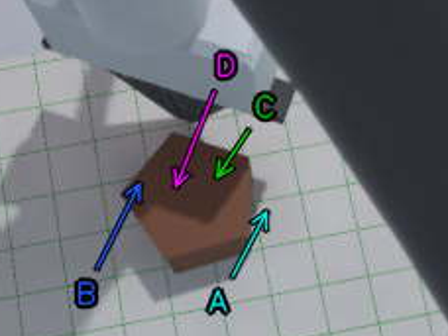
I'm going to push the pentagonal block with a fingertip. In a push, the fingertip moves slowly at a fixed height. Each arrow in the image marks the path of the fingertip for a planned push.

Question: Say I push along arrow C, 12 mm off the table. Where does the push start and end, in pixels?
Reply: From [248, 129] to [217, 176]

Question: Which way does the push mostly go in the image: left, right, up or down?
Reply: down

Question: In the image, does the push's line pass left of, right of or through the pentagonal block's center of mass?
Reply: Through it

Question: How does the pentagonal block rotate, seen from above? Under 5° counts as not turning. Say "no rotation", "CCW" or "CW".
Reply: no rotation
